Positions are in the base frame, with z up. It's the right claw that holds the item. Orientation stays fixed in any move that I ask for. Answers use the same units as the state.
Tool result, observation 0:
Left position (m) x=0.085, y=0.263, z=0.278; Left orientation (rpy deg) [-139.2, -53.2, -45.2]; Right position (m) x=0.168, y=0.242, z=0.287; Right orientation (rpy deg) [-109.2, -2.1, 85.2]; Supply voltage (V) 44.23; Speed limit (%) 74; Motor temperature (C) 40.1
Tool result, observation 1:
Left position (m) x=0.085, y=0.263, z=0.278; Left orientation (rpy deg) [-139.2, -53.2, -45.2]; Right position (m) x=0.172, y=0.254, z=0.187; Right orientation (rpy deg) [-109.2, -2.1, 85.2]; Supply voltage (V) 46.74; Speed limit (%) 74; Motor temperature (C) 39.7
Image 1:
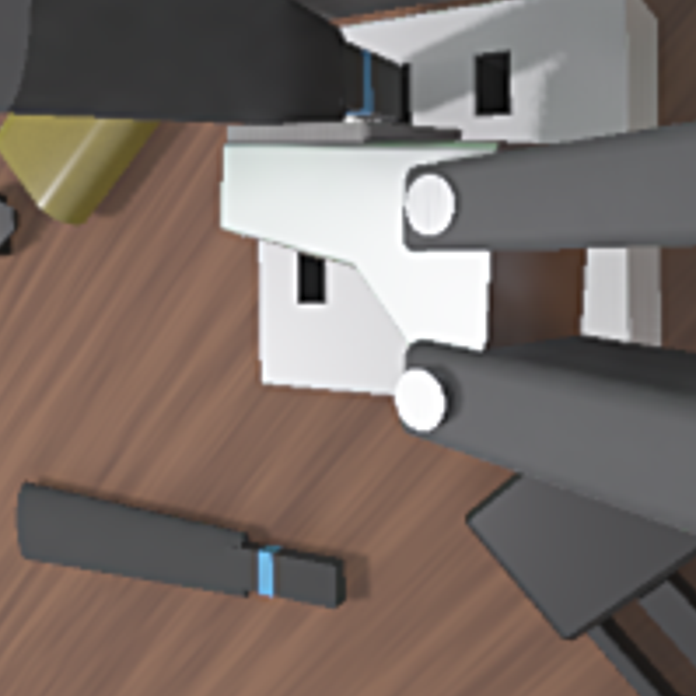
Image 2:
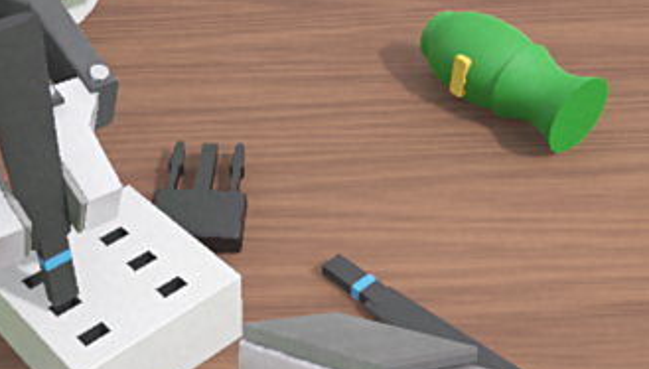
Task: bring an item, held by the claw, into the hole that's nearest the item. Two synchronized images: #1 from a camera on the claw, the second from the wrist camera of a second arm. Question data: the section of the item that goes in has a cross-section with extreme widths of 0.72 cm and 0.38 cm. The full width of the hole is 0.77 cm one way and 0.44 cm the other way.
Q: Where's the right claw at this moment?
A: x=0.172, y=0.254, z=0.187

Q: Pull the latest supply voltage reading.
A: 46.74 V
